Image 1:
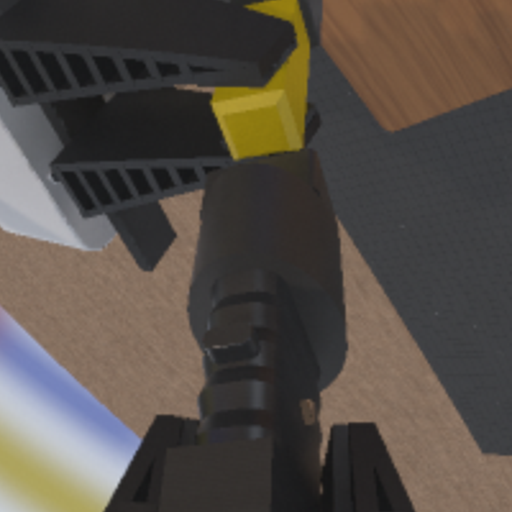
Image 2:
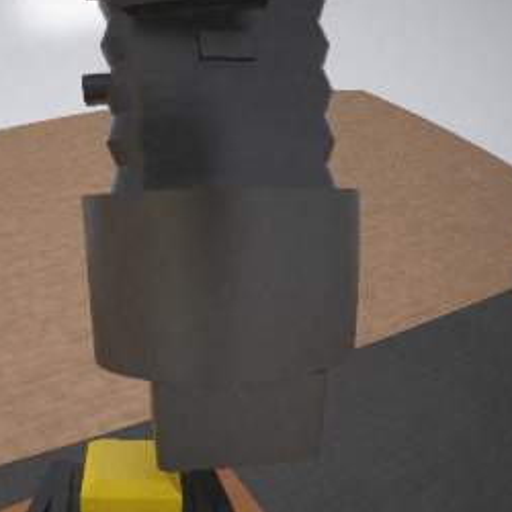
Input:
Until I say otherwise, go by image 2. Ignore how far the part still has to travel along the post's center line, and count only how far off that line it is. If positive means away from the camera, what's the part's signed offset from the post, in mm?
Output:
+1.8 mm
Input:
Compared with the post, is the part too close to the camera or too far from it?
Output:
Too far
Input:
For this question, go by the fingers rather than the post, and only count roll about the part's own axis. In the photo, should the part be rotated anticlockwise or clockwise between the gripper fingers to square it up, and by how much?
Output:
It should be rotated 18° clockwise between the fingers.
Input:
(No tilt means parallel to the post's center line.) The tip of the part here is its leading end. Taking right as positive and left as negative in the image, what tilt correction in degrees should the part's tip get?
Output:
-5°
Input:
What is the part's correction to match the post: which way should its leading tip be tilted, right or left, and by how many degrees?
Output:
Left, 5 degrees
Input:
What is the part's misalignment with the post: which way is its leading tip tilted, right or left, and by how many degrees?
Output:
Right, 5 degrees
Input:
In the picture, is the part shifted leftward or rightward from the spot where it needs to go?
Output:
It's shifted rightward.
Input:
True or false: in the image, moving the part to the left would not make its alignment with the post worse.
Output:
True
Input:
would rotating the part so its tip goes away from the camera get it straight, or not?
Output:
yes
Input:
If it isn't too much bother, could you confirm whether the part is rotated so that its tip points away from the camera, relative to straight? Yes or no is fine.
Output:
No
